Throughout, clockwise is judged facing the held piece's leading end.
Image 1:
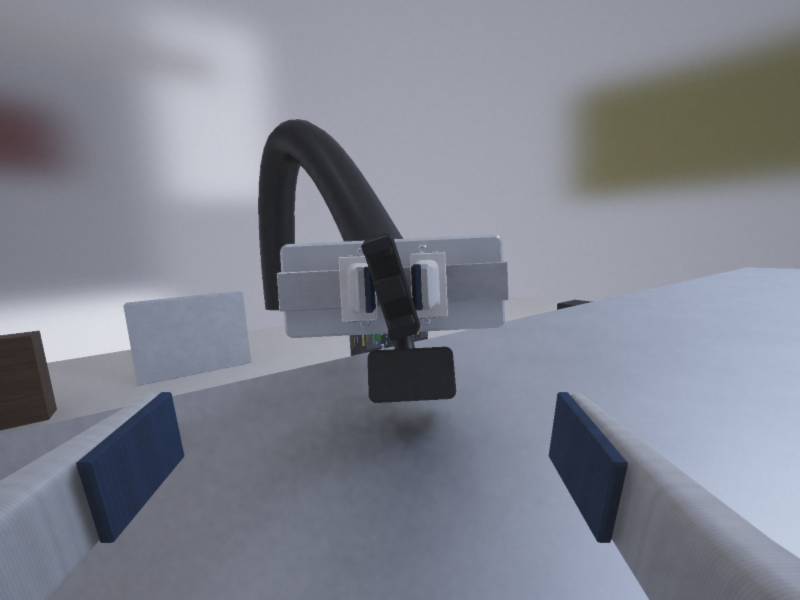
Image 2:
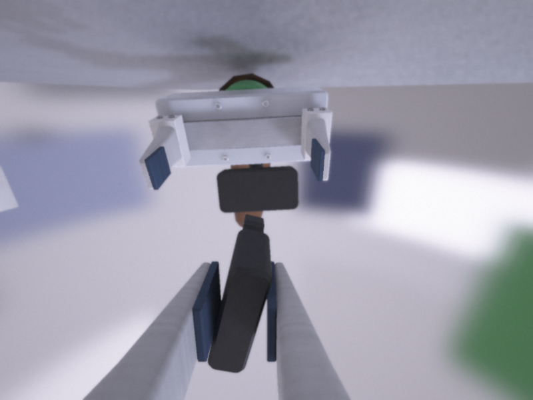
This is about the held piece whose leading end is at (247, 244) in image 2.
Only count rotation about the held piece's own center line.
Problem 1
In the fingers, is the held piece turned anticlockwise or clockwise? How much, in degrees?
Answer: 14° anticlockwise
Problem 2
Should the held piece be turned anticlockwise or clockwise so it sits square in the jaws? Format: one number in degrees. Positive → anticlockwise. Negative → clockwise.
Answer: -14
